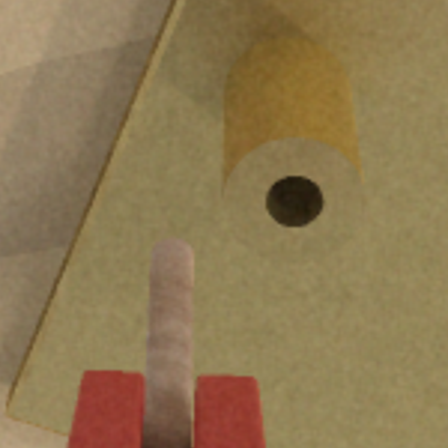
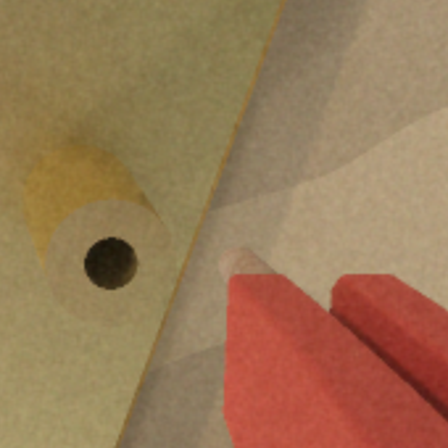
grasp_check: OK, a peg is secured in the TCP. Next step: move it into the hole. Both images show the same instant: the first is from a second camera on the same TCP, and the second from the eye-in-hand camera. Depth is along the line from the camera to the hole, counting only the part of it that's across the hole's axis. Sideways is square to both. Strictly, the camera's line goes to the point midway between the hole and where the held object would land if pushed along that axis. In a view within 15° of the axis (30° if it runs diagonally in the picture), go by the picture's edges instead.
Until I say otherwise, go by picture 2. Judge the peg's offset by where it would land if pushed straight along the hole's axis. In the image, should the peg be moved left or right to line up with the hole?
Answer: Left
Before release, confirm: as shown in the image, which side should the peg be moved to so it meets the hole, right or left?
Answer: Left
